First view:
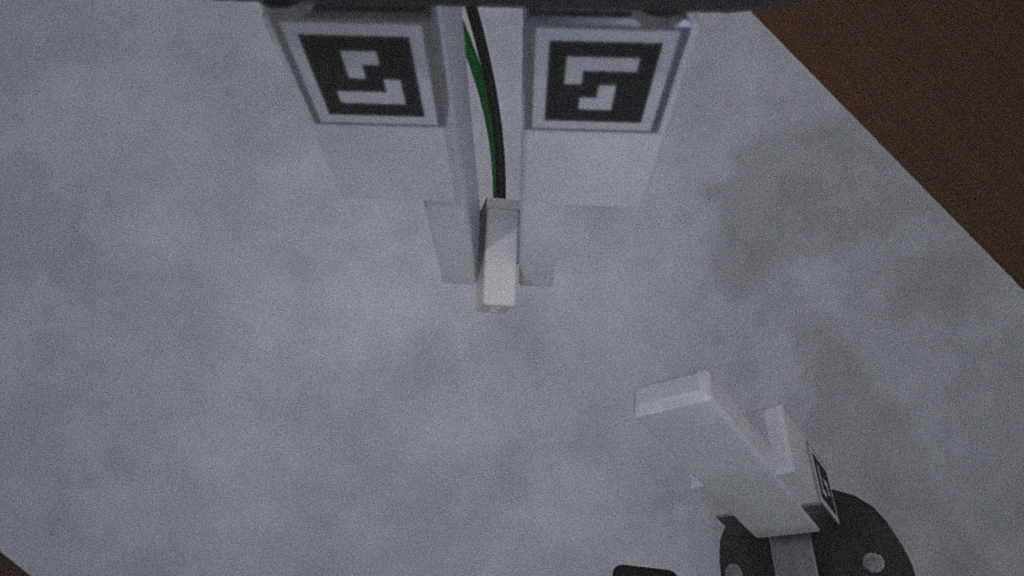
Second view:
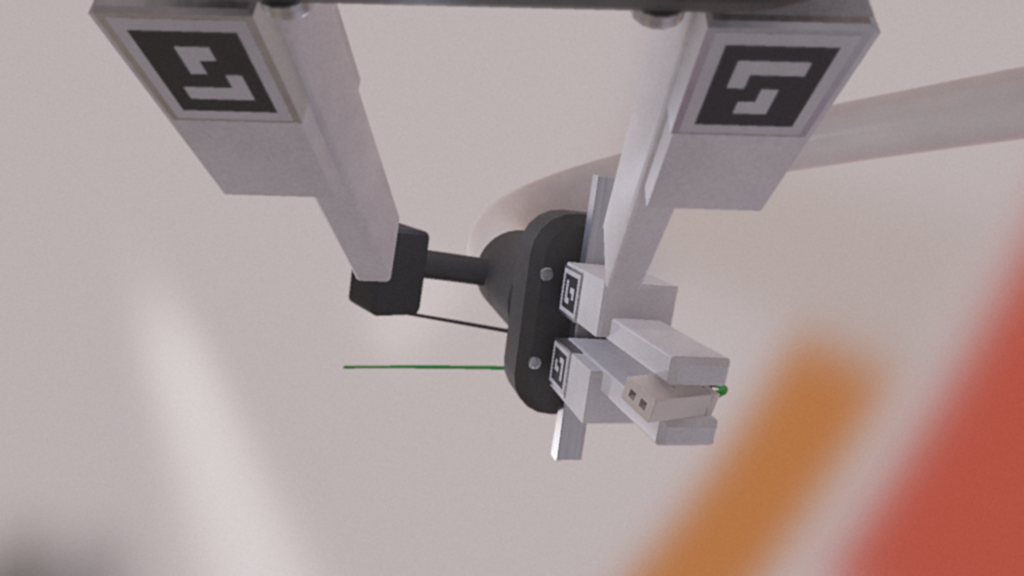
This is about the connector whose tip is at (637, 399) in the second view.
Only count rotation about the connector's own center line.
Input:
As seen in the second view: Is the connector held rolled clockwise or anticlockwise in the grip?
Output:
clockwise
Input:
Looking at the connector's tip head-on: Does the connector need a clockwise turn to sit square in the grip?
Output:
no
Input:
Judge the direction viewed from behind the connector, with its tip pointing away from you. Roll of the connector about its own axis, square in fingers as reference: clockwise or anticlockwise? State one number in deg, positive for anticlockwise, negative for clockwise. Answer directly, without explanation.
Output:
12
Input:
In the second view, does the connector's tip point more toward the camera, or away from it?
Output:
toward
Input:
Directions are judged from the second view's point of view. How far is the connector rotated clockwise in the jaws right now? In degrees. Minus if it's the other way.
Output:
12
